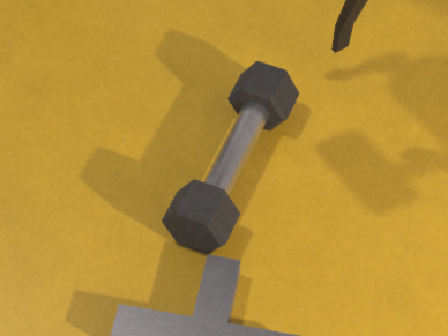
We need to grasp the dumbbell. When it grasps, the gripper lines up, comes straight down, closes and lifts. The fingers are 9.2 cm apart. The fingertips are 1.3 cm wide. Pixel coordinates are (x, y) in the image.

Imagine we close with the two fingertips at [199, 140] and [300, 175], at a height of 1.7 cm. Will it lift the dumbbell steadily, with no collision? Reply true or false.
true
